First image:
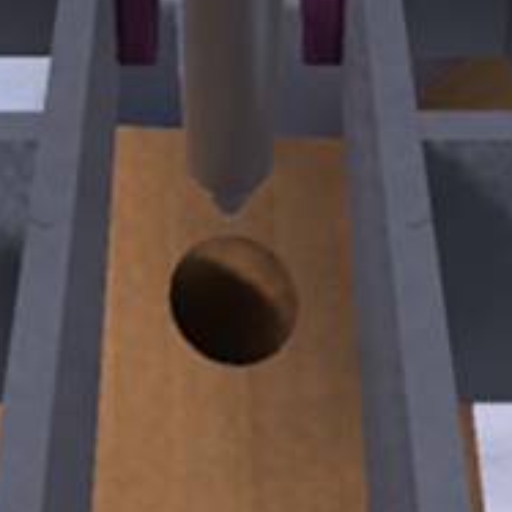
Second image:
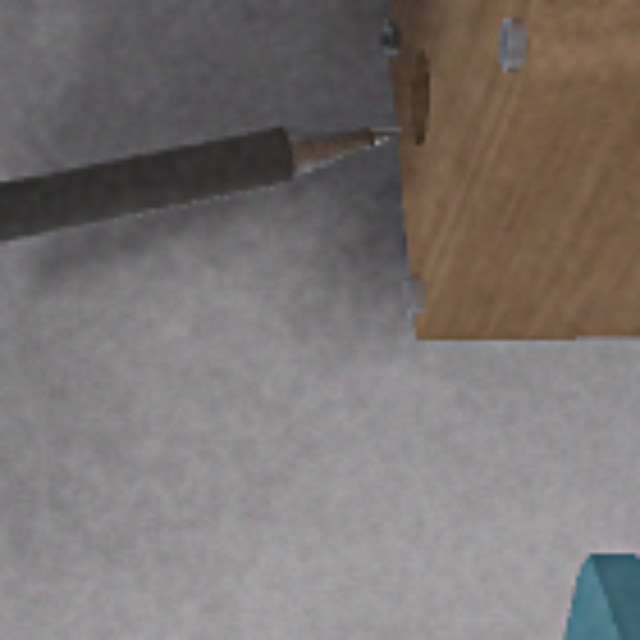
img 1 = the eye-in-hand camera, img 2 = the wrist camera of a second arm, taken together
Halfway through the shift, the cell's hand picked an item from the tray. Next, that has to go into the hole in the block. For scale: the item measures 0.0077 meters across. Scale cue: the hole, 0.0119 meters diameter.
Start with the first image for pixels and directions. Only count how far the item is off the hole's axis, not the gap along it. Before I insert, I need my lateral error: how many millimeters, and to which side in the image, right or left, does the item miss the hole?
0.6 mm, left
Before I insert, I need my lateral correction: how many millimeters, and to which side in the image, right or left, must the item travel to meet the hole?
0.6 mm, right
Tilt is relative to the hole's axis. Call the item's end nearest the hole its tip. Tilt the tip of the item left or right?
Left
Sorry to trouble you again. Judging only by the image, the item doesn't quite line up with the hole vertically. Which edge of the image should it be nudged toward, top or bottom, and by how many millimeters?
Bottom, 7.1 mm
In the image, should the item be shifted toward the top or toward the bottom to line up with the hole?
Toward the bottom
